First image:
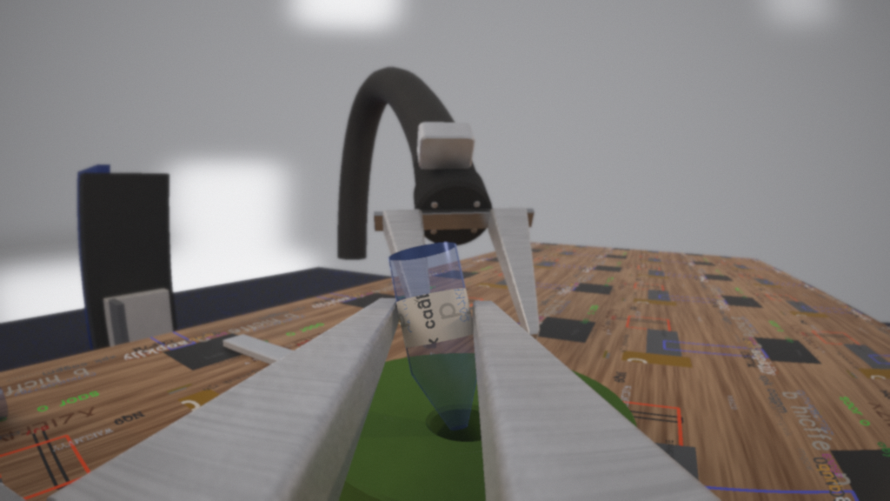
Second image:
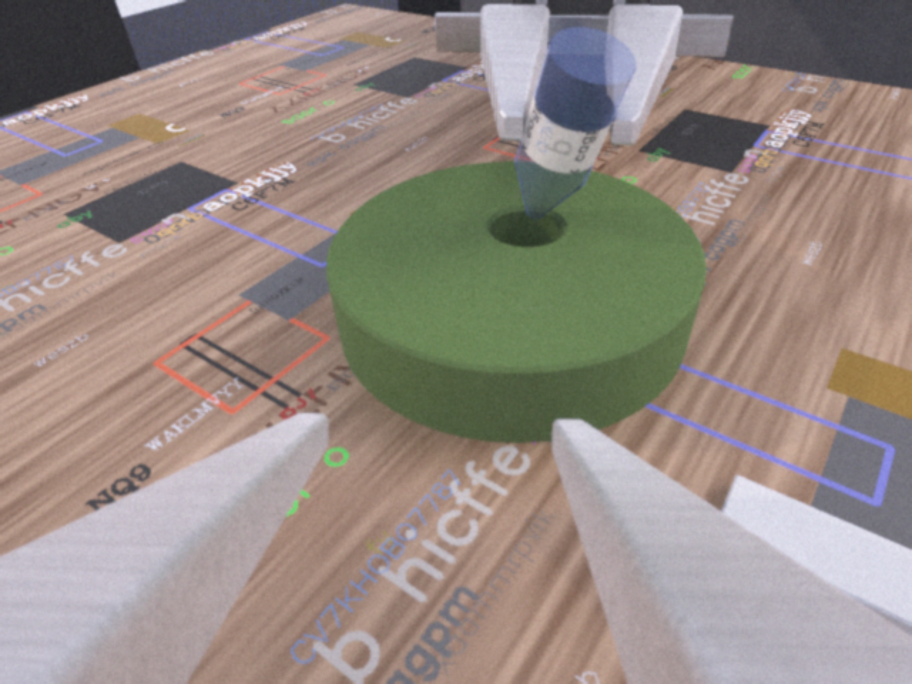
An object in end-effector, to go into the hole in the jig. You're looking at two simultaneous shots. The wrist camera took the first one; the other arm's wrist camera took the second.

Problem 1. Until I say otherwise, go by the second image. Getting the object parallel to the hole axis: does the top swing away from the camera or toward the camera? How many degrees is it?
Away, 17°

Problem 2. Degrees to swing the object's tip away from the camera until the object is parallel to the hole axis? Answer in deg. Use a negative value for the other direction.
-17

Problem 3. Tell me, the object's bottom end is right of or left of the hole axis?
Right

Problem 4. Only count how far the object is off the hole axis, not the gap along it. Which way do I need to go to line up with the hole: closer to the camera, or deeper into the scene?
Closer to the camera.
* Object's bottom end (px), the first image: (458, 427)
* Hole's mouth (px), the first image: (464, 421)
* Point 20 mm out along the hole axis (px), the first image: (466, 372)
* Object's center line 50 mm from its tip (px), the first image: (429, 289)
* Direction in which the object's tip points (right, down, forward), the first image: [0.20, 0.96, -0.17]
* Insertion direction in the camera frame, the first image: [-0.02, 0.99, 0.11]
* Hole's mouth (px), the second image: (526, 225)
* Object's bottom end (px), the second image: (534, 212)
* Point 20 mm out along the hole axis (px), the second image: (528, 172)
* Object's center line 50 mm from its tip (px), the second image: (577, 96)
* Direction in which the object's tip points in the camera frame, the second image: [-0.14, 0.50, 0.85]
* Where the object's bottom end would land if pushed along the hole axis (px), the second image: (534, 216)
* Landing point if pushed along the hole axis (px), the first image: (458, 430)

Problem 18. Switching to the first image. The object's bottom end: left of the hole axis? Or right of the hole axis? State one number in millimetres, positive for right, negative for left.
-2.0

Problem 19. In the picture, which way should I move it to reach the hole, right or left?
right
